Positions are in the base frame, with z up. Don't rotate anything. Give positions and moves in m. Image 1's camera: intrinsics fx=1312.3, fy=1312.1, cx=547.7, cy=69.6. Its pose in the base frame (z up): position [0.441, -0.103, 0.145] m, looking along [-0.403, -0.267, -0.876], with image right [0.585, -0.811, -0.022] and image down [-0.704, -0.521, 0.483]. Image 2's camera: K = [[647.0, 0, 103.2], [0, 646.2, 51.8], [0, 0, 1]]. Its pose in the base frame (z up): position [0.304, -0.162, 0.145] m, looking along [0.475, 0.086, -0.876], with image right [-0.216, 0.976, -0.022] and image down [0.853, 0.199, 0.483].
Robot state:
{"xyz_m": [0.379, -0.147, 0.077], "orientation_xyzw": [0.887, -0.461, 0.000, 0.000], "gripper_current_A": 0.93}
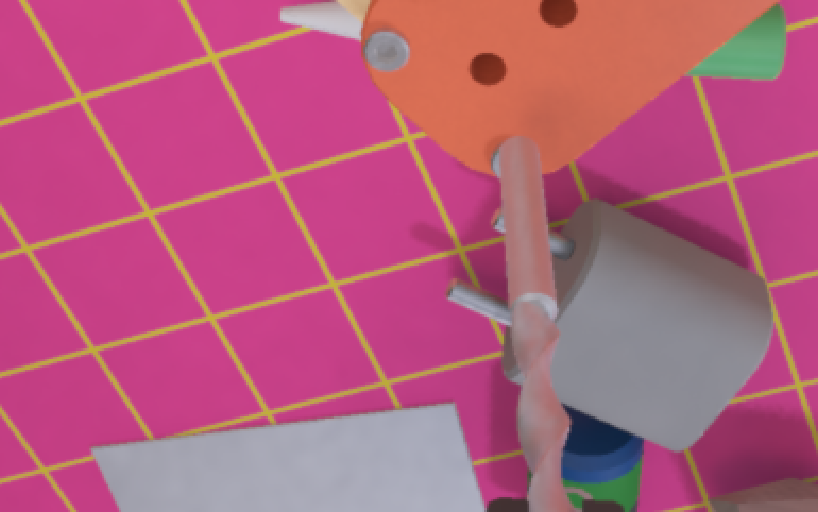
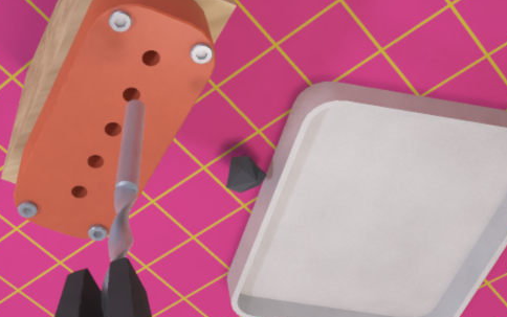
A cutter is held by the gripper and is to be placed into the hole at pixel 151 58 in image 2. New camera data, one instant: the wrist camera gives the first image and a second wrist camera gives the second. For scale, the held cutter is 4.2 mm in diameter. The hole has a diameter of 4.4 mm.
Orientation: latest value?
[0.887, -0.461, 0.000, 0.000]
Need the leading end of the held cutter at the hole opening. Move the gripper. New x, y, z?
[0.376, -0.144, 0.059]
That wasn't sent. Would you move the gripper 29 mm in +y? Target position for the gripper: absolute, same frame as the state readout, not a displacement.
[0.379, -0.118, 0.077]
